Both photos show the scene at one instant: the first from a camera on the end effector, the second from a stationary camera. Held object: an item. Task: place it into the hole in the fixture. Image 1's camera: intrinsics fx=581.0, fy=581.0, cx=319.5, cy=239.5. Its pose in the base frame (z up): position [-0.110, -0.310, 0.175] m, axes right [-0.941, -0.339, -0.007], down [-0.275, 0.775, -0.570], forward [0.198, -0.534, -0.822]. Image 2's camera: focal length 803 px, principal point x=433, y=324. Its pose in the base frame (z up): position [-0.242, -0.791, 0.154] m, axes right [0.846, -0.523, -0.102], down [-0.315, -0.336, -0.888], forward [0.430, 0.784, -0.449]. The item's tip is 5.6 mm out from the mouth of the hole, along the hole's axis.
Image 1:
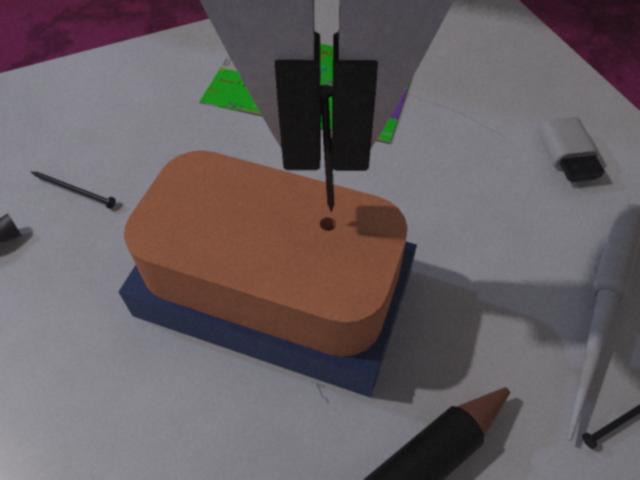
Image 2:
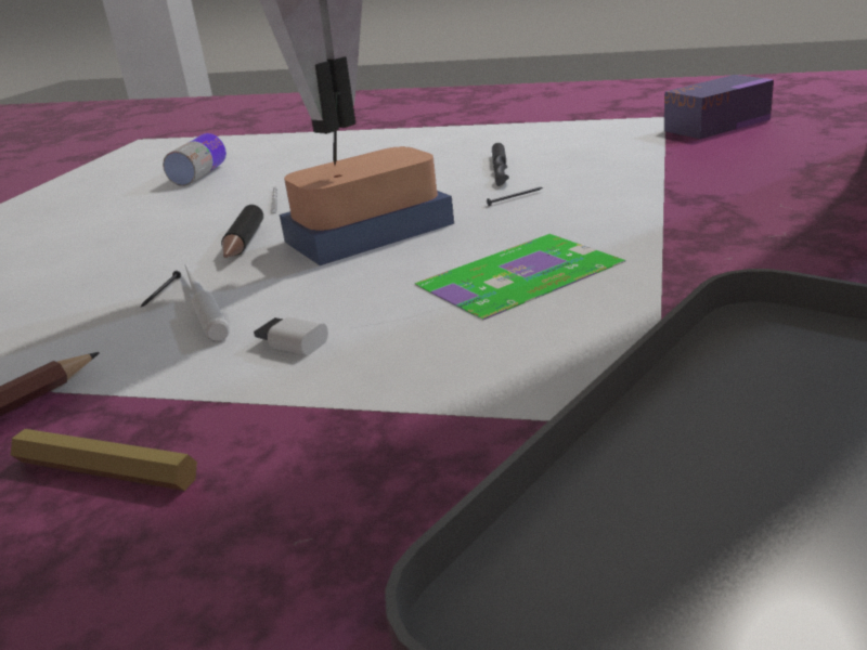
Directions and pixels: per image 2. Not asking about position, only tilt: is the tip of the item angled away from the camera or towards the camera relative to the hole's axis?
away
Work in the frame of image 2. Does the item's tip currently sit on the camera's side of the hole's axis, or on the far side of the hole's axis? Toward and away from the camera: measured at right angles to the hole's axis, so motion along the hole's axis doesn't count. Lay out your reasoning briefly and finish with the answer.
Image 2: tip at x=334, y=166, hole at x=337, y=176
Image 1: tip at x=331, y=212, hole at x=328, y=223
Let g be the gap along the axis, d the offset away from image 2's camera, and s the offset to the right in image 2
s ≈ -0.6 mm
In image 2 it looks 5.2 mm out along the axis: 0.96 g + 0.27 d = 5.2
In image 1 it looks 3.4 mm out along the axis: 0.59 g - 0.6 d + 0.54 s = 3.4
Solving: g = 5.6 mm, d = -0.7 mm
Final answer: camera's side
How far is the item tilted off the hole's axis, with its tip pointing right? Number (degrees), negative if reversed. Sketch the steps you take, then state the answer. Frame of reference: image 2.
Tip at x=334, y=166
30 mm back along its center line: x=335, y=109
If it were straight, that would be at x=325, y=108
The difference has a component of 9.4 px right
At about 1.98 px/mm, that's 9.4 / 1.98 = 4.7 mm
Its rear end leans asin(4.7 / 30) = 9° that way, so its tip points left
Final answer: -9
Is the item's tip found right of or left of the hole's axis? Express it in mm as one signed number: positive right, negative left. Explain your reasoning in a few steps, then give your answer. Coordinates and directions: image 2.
Tip at x=334, y=166, hole at x=337, y=176
Gap along the axis ≈ 5.6 mm
Pushed straight in, it lands at x=336, y=176
Its miss has a component of 1.2 px left
Scale that way ≈ 1.9 px/mm
Offset = 1.2 / 1.9 = 0.6 mm
Final answer: -0.6
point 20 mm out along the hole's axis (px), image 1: x=328, y=178
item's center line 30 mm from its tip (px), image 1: x=326, y=122
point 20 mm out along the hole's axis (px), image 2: x=331, y=138
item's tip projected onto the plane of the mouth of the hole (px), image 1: x=331, y=223
